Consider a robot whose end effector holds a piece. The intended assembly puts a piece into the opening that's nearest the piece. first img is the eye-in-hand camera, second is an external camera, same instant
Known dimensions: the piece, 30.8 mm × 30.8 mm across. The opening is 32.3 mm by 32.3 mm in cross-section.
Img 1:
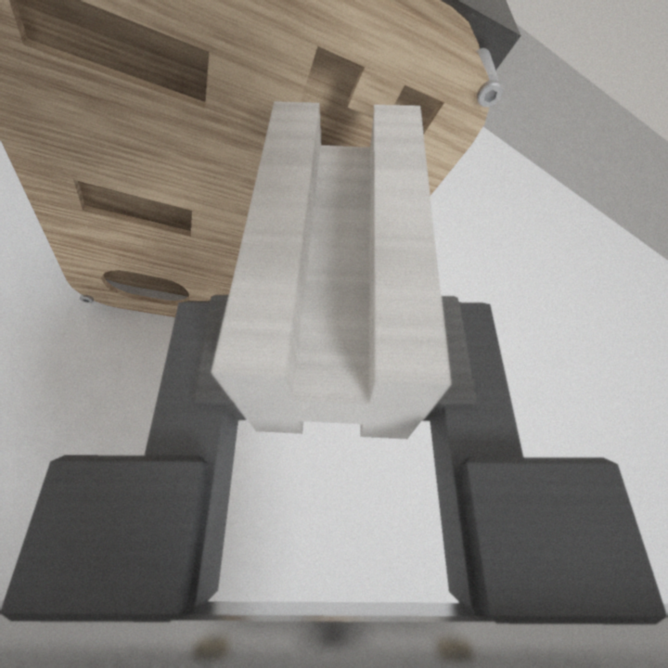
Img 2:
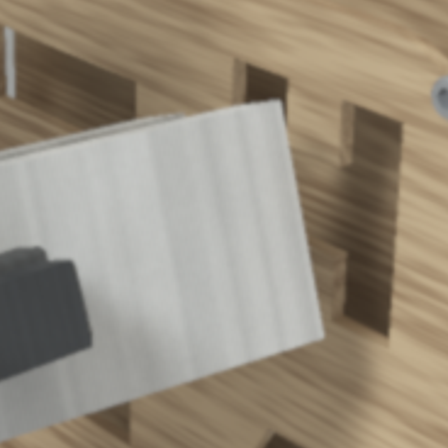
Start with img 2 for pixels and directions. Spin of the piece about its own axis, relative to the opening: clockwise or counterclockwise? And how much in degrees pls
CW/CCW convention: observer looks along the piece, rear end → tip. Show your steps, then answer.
Across its tip, its midline runs from [209, 109] to [252, 335]
Matched to the opening, that would run from [235, 114] to [226, 326]
So it's rolled about 21° counterclockwise
Final answer: Counterclockwise, 21°

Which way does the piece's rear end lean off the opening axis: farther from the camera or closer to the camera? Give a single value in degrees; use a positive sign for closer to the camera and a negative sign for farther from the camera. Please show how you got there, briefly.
If it were straight, the piece would be seen about 52° from end-on
It's seen about 55° from end-on
Its rear end leans 55 - 52 = 3° farther from the camera, so its tip points closer to the camera
Final answer: -3

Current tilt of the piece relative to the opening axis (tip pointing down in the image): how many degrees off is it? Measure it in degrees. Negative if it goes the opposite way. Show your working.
Tip at [230, 223]
20 mm back along its center line: [107, 256]
If it were straight, that would be at [113, 263]
The difference has a component of 8.3 px up in the image
At about 7.81 px/mm, that's 8.3 / 7.81 = 1.1 mm
Its rear end leans asin(1.1 / 20) = 3° that way, so its tip points down in the image
Final answer: +3

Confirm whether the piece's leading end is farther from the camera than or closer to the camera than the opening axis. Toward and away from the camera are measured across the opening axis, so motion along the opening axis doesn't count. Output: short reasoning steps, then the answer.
Img 2: tip at [230, 223], opening at [309, 201]
Img 1: tip at [344, 168], opening at [355, 137]
Let g be the gap along the axis, d the offset away from img 2's camera, and s the offset downward in img 2
s ≈ -0.6 mm
In img 2 it looks 10.8 mm out along the axis: 0.77 g + 0.64 d = 10.8
In img 1 it looks -2.9 mm across the axis (right is positive): -1.0 d + 0.08 s = -2.9
Solving: g = 11.7 mm, d = 2.9 mm
Final answer: Farther

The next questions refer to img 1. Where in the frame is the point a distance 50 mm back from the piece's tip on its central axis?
[334, 348]

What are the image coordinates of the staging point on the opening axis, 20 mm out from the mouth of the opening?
[357, 192]

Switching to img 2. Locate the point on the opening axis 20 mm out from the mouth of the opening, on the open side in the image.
[197, 239]

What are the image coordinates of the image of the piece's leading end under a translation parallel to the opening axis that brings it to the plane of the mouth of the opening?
[295, 201]

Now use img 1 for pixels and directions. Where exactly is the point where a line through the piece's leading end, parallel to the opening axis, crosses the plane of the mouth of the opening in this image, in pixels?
[344, 137]

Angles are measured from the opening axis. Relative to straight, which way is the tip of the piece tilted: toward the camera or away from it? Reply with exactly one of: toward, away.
away

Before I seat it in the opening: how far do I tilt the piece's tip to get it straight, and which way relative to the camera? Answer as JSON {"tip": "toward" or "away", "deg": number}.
{"tip": "toward", "deg": 3}
